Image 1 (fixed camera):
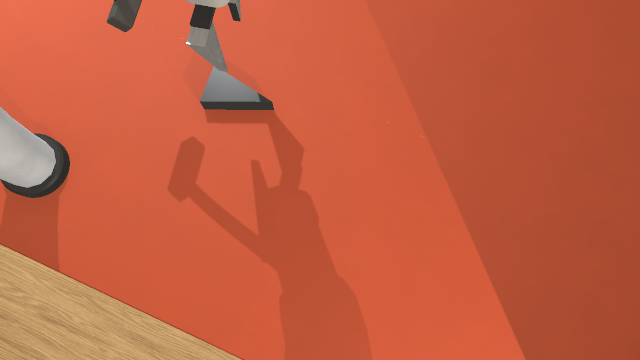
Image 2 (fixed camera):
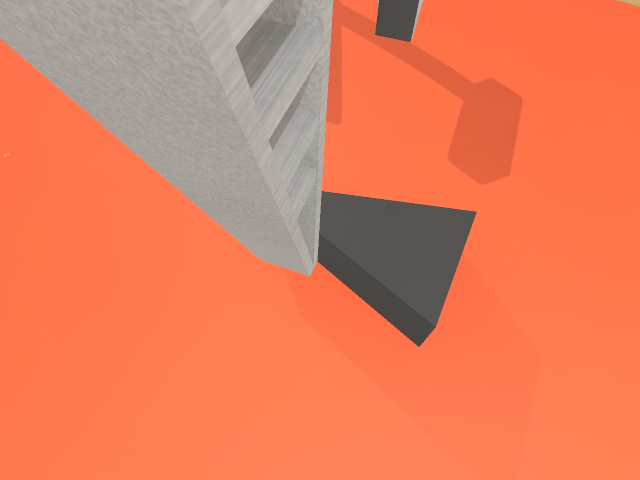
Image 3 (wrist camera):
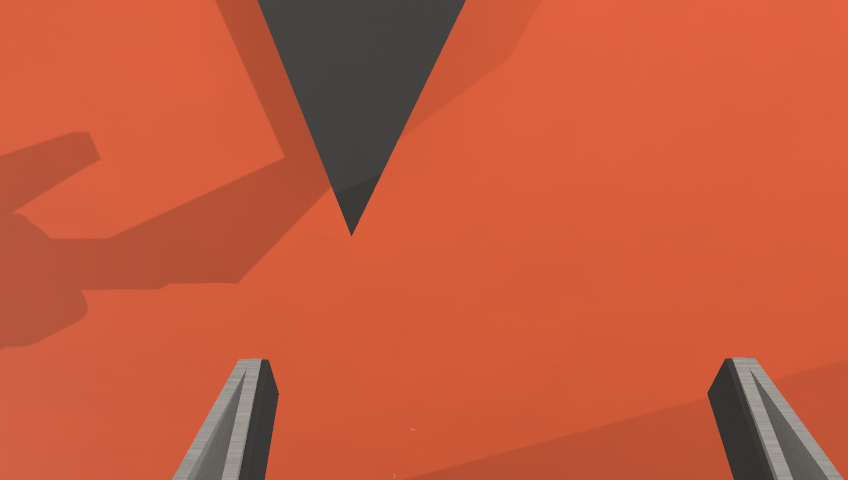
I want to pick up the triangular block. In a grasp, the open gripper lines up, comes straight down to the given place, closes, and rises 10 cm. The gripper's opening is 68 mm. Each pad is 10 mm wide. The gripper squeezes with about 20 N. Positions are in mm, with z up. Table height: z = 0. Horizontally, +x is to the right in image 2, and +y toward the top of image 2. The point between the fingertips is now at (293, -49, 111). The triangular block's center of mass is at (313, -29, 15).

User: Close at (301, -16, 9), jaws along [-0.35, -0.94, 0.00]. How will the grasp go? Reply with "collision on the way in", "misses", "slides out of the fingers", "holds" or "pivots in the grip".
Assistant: holds
